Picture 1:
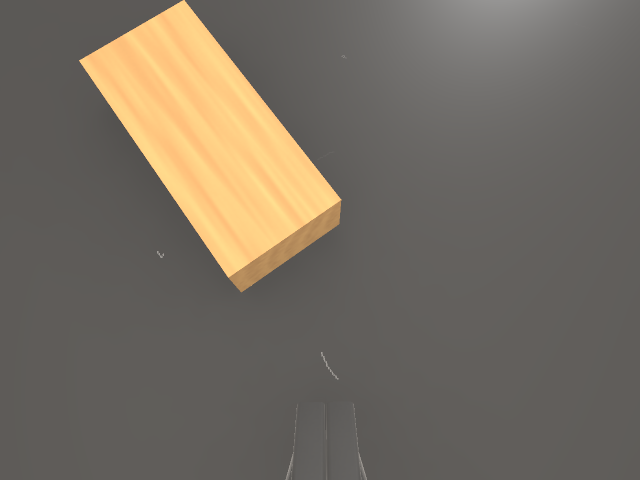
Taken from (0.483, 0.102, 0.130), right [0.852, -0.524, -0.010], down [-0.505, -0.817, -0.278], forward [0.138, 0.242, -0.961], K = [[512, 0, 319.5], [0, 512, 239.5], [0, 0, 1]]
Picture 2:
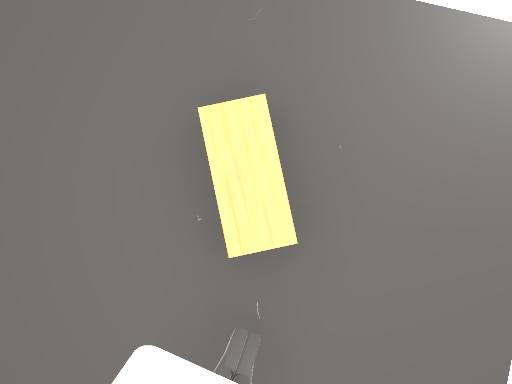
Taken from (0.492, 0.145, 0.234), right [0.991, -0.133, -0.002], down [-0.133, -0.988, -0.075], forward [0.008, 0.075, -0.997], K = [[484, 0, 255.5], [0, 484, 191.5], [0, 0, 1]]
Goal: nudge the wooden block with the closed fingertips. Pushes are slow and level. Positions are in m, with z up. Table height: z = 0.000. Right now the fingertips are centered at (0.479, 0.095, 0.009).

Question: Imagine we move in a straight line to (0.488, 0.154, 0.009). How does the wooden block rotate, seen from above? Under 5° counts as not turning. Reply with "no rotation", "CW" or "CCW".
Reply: no rotation

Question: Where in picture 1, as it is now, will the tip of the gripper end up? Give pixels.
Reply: (234, 197)

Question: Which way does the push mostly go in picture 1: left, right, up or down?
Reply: up
